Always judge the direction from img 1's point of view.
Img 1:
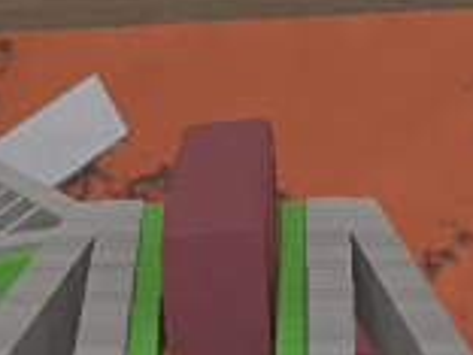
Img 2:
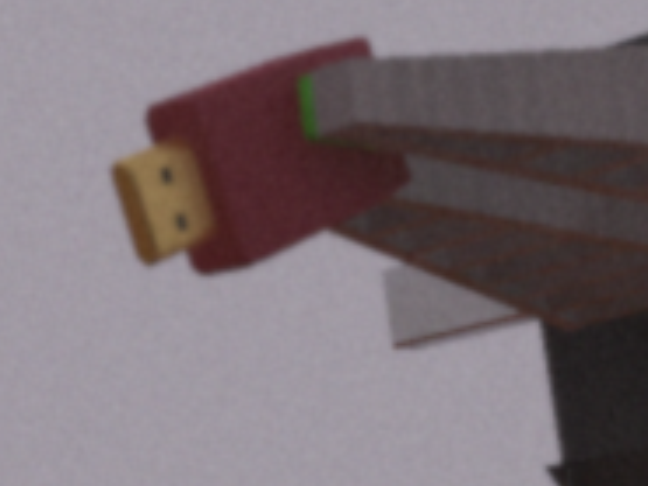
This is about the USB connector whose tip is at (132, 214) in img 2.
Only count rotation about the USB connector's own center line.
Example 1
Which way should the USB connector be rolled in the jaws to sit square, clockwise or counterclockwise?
clockwise
